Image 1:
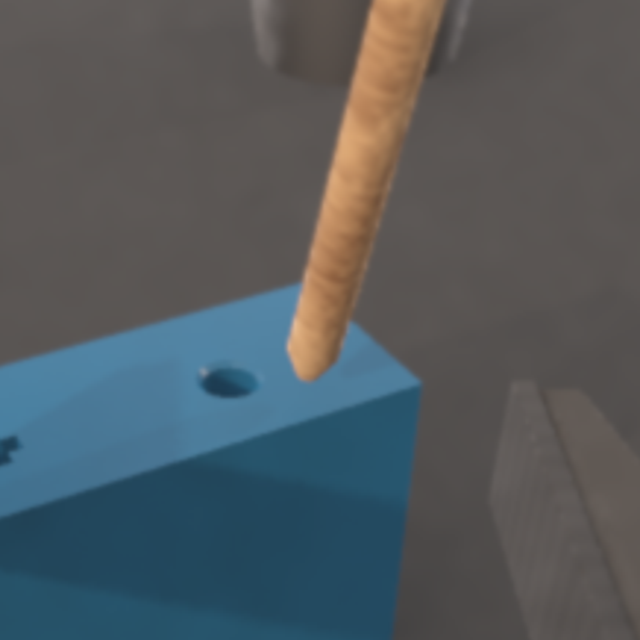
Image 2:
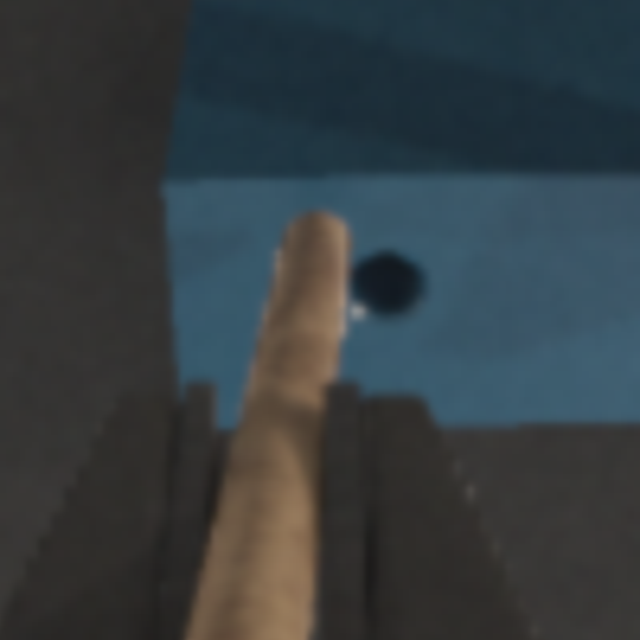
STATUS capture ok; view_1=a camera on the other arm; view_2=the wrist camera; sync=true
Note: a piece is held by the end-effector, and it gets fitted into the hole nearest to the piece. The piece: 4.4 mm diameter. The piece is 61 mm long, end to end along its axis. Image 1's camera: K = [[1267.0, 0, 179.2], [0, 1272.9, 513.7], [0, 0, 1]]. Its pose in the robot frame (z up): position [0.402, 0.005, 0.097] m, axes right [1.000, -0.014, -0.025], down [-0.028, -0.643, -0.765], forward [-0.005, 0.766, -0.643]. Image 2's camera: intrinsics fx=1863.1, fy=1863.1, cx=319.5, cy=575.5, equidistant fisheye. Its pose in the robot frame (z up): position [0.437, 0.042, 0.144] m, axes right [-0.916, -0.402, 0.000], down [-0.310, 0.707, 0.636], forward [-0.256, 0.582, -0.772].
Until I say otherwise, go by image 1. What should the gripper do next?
Swing the piece's back end 8.7 degrees left and 10.9 degrees to the far side, pivoting on its tip. Shift the piece 0.68 cm left and 0.28 cm to the far side. Then guide it straight in.
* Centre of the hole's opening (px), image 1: (229, 378)
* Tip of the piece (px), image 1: (307, 372)
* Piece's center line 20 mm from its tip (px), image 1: (360, 180)
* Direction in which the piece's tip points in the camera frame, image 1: [-0.11, 0.62, 0.78]
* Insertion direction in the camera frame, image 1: [0.03, 0.77, 0.64]
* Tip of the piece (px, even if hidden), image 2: (318, 233)
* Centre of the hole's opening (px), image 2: (386, 288)
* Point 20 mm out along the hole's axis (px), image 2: (396, 459)
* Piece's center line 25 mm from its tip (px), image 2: (296, 358)
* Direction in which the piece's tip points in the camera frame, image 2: [0.04, -0.44, 0.90]
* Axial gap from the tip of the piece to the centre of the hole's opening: 0.27 cm
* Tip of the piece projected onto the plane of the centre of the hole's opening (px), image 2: (318, 214)
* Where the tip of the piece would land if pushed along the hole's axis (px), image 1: (306, 398)
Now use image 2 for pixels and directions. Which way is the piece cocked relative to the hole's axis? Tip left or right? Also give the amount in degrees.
2.1 degrees right
